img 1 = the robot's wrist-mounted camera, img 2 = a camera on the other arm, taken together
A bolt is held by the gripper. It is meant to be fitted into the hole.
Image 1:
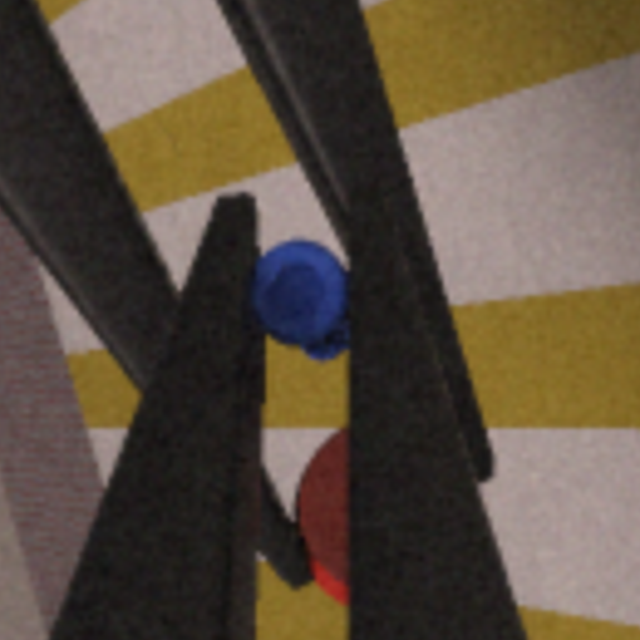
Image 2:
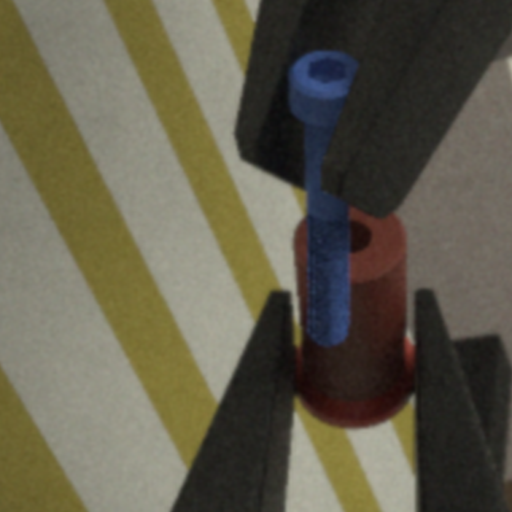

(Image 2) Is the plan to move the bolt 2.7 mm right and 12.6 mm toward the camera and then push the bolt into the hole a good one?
No. That move goes the wrong way. Swing the bolt's tail end 2 degrees left, pivoting on its leading end. Move the bolt 2.7 mm right and 12.6 mm away from the camera. Then slide it straight in.
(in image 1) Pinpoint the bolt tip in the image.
[324, 334]
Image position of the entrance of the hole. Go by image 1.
[383, 503]
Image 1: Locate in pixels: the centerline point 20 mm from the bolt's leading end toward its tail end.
[310, 310]
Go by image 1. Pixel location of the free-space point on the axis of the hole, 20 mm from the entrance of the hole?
[383, 490]
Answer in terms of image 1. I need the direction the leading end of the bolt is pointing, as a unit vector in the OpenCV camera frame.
[-0.01, 0.33, 0.94]
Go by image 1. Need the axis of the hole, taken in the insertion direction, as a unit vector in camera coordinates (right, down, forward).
[-0.02, 0.37, 0.93]
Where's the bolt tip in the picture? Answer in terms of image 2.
[328, 331]
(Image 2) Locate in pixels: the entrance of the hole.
[349, 236]
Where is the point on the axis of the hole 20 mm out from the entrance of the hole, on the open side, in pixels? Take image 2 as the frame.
[344, 98]
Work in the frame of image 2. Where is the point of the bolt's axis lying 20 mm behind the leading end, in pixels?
[327, 186]
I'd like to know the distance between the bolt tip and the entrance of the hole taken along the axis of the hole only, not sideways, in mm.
0.2
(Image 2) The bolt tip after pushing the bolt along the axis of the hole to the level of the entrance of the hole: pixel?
[328, 332]
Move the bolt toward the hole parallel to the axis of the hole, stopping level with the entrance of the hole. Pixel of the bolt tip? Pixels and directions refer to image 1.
[324, 335]
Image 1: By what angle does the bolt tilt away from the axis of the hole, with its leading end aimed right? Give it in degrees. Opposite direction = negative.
1
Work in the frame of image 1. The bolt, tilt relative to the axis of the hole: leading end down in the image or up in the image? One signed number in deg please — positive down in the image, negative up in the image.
-2
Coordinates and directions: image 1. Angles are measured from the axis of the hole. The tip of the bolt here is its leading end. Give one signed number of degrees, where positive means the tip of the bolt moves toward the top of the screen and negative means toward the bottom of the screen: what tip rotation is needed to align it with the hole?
-2
